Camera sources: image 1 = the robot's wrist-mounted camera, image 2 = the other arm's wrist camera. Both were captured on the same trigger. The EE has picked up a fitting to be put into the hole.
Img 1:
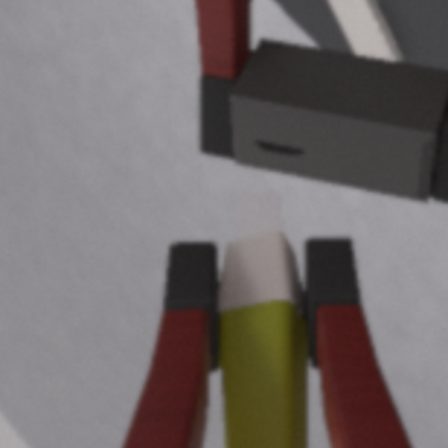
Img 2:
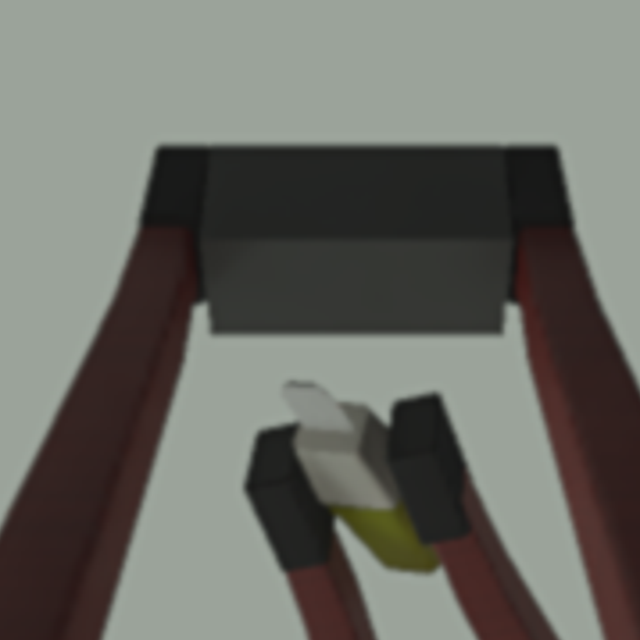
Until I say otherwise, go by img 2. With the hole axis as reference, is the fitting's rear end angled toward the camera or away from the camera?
away

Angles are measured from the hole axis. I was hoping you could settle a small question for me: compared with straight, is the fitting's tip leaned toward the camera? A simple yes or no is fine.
Yes

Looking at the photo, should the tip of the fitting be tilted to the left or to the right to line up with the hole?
To the right.

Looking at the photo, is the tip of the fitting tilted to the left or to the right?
To the left.

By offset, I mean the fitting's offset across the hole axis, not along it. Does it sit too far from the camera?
No.

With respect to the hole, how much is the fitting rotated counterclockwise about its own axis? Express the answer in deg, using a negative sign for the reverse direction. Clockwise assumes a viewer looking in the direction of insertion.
+17

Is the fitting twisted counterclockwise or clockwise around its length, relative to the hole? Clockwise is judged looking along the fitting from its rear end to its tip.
counterclockwise
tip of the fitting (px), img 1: (259, 193)
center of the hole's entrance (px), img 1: (280, 150)
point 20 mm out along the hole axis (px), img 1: (240, 237)
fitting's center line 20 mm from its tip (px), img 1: (262, 304)
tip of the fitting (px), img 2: (301, 384)
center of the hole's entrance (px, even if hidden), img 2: (290, 290)
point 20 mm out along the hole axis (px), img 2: (296, 398)
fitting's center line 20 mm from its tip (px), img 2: (356, 461)
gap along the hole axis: 13.3 mm
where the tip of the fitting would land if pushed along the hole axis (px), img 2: (298, 310)
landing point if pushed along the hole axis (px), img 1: (285, 136)
